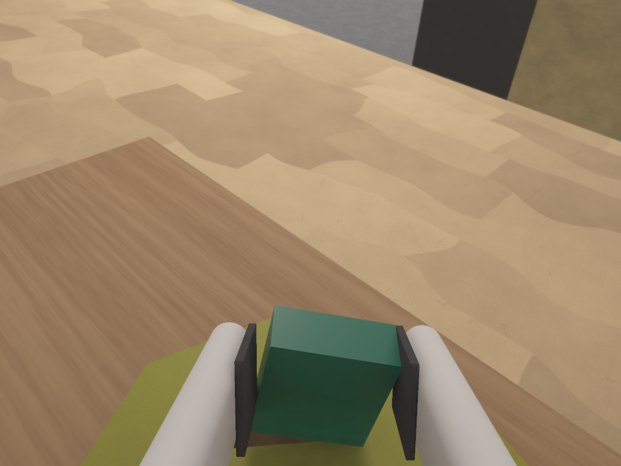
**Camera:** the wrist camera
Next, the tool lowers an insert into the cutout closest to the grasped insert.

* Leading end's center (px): (307, 417)
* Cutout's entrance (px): (270, 423)
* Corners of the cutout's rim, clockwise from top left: (215, 406), (321, 399), (327, 440), (213, 449)
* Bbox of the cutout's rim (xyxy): [213, 399, 327, 449]
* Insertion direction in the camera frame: [-0.06, 0.79, 0.62]
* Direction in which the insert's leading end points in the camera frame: [-0.21, 0.78, 0.59]
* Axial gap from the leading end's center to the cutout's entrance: 5.7 mm
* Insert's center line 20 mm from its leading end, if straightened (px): (311, 376)
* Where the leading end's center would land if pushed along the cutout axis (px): (306, 428)
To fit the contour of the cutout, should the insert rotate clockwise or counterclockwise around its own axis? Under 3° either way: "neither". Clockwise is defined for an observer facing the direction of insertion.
Counterclockwise
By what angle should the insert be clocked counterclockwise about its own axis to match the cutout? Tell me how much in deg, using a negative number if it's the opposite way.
8
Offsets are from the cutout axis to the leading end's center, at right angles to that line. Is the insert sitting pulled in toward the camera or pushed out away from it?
Pulled in toward the camera, 1.1 mm.
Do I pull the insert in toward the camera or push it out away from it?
Push it out away from the camera, 1.1 mm.
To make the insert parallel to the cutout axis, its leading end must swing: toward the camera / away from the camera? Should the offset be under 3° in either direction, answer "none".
none
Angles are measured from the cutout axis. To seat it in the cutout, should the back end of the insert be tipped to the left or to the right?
left
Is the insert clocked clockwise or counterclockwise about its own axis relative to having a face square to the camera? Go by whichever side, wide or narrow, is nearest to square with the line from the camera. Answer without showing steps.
Counterclockwise
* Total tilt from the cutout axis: 9°
